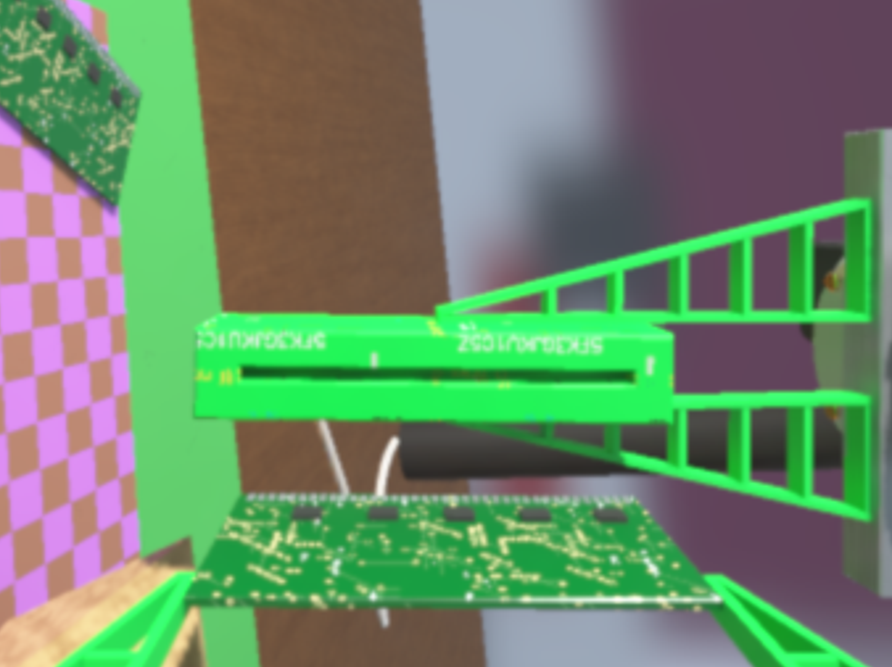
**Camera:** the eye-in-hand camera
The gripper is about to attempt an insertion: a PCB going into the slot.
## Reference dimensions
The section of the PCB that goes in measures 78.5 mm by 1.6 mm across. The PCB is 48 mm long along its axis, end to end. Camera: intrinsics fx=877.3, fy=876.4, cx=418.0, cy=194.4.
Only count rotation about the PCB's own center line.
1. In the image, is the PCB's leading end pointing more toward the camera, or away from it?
away
